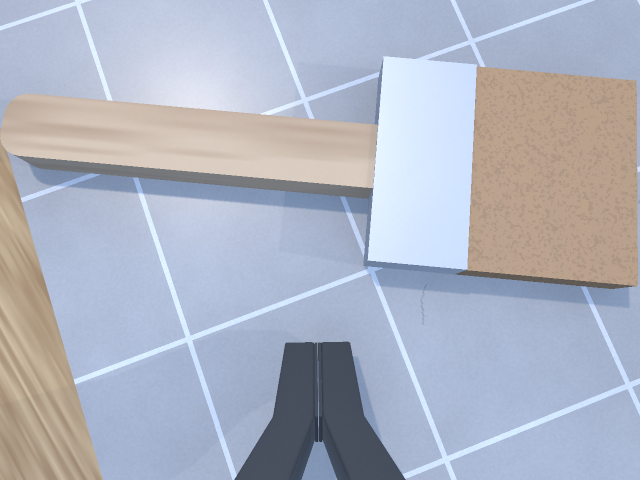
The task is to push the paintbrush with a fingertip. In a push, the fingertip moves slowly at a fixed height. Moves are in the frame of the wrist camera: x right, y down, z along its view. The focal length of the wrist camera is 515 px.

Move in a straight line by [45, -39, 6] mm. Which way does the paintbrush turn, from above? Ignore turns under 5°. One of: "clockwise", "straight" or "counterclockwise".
counterclockwise

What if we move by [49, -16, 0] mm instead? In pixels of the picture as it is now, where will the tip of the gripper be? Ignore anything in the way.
[500, 295]

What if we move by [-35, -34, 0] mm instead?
[188, 227]

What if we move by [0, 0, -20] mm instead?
[317, 375]
